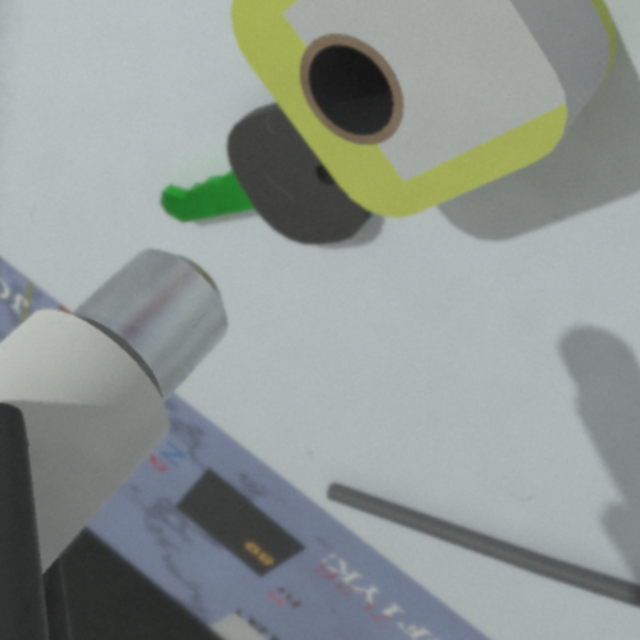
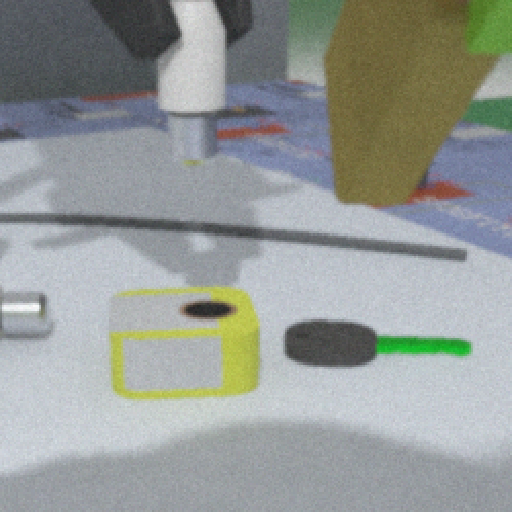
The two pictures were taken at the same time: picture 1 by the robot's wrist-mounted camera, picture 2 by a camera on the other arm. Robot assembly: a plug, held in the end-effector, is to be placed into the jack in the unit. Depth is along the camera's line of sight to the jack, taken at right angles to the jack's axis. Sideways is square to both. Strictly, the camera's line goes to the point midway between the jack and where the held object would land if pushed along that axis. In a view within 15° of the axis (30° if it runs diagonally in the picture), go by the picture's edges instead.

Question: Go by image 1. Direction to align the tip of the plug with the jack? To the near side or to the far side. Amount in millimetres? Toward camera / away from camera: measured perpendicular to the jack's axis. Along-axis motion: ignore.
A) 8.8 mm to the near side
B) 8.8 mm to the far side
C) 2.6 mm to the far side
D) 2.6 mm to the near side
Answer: C
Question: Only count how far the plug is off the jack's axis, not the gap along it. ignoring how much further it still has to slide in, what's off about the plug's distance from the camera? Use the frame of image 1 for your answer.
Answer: it's too close
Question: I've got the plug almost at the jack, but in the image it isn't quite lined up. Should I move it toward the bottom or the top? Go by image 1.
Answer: top
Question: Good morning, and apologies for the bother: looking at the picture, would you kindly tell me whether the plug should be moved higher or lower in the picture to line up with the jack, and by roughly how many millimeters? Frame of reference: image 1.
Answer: Higher, by 3.0 mm
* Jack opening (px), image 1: [350, 91]
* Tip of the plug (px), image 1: [189, 286]
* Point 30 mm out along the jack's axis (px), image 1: [210, 225]
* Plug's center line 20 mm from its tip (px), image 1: [53, 423]
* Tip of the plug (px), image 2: [193, 161]
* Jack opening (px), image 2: [208, 309]
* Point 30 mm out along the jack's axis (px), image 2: [206, 198]
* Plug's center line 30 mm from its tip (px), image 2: [191, 39]
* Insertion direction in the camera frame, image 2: [0.03, 0.94, 0.33]
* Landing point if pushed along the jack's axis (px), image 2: [195, 307]
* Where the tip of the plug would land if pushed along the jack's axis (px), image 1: [377, 98]
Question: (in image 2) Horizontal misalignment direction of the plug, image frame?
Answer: left
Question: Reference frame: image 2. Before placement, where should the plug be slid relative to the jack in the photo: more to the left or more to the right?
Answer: It should be slid more to the right.
